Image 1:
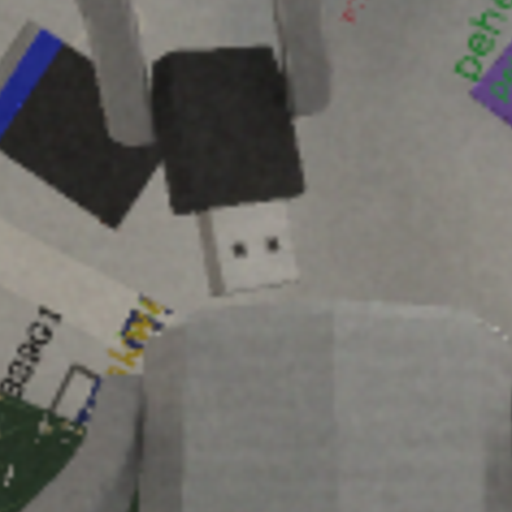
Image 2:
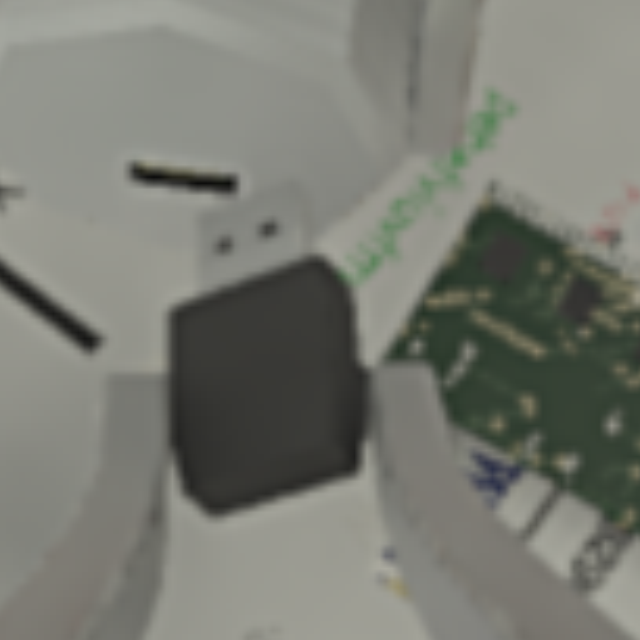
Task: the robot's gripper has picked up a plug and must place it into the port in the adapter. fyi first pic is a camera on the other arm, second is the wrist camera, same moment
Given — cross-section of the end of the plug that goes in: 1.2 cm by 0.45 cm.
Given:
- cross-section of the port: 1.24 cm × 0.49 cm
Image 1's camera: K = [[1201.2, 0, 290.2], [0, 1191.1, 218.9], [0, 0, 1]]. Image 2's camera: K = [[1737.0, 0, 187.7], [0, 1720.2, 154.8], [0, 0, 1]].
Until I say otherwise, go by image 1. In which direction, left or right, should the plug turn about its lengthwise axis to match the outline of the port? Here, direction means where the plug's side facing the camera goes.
Left
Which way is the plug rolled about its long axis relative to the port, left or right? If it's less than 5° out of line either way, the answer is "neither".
Right
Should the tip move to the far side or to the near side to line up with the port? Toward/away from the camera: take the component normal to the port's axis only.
Far side
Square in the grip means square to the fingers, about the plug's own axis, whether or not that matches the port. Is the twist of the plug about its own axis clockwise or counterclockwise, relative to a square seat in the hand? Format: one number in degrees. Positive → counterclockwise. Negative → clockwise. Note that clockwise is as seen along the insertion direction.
28
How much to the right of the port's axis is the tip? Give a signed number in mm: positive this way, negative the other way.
-9
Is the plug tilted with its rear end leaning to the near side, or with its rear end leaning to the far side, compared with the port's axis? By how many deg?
10° to the near side
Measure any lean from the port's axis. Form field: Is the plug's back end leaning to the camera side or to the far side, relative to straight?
The back end leans 10° to the camera side.
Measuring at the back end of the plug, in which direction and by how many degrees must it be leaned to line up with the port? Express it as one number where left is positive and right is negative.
-10°
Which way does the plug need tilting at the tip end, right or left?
Left
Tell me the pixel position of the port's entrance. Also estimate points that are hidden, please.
(317, 334)
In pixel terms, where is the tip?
(255, 289)
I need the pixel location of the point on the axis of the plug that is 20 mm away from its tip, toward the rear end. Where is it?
(230, 149)
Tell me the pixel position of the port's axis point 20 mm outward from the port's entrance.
(316, 199)
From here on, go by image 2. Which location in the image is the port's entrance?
(184, 178)
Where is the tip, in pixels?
(254, 207)
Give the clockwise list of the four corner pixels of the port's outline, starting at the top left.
(127, 160), (239, 174), (239, 197), (130, 183)
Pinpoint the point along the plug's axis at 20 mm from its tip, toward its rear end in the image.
(263, 361)
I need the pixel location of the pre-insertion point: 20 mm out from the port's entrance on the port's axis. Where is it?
(153, 339)
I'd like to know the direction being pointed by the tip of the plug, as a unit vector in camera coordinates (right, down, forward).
[-0.02, -0.74, 0.67]
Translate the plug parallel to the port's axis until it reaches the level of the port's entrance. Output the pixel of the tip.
(261, 163)
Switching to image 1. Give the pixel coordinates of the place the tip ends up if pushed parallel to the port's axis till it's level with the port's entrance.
(255, 328)
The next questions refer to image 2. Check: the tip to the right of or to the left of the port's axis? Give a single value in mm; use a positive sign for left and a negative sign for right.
-8
